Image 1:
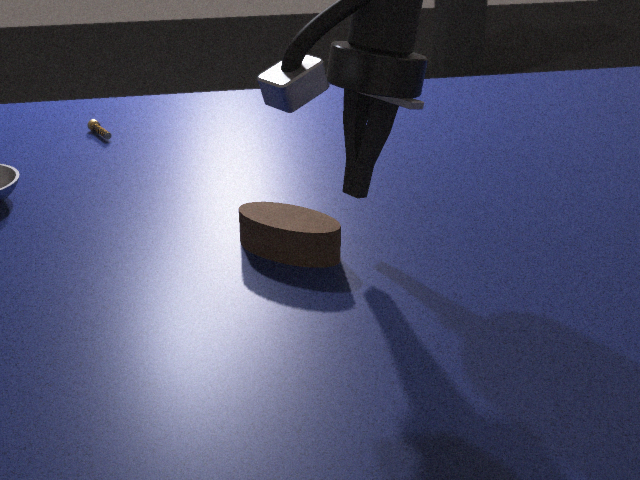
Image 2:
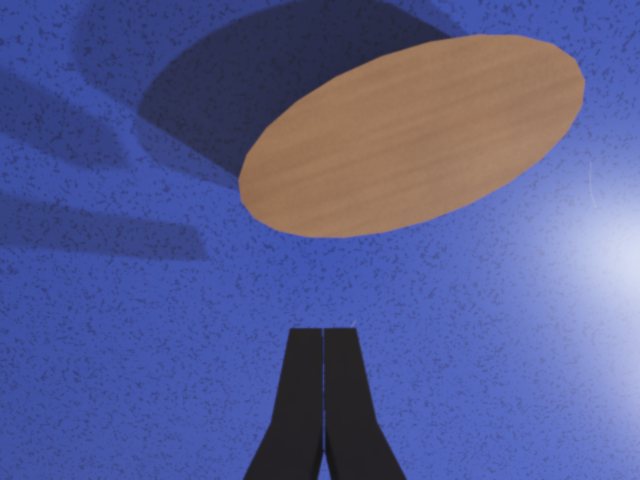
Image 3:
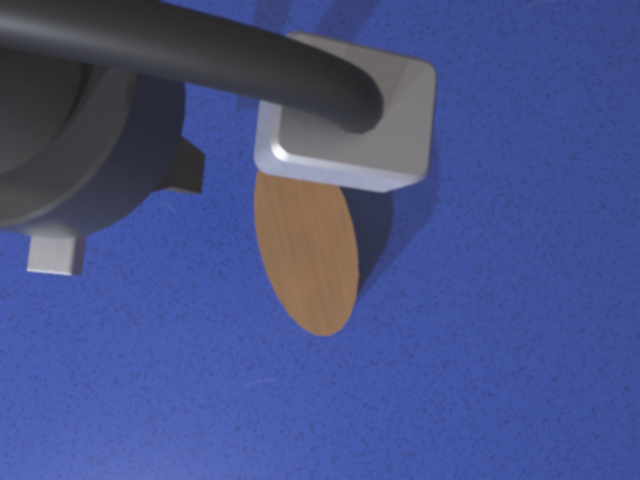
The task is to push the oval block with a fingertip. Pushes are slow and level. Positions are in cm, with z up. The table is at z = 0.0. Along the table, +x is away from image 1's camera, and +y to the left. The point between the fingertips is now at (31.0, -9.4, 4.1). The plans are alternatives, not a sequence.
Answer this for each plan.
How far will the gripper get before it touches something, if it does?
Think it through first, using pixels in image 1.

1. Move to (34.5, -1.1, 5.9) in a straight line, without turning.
Path of the gripper's tip: (354, 194) to (254, 158)
Height above the table: 4.1 cm to 5.9 cm
Nothing is in the way.
Answer: All the way

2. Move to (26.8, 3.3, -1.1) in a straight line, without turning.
Path of the gripper's tip: (354, 194) to (195, 276)
Height above the table: 4.1 cm to -1.1 cm
After 3.1 cm, a finger hits the oval block at (325, 214).
Answer: About 3.1 cm

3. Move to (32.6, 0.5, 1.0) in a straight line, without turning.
Path of the gripper's tip: (354, 194) to (235, 221)
Height above the table: 4.1 cm to 1.0 cm
After 4.0 cm, a finger hits the oval block at (310, 209).
Answer: About 4.0 cm

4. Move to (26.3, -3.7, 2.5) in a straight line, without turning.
Path of the gripper's tip: (354, 194) to (282, 238)
Height above the table: 4.1 cm to 2.5 cm
After 4.7 cm, a finger hits the oval block at (315, 220).
Answer: About 4.7 cm
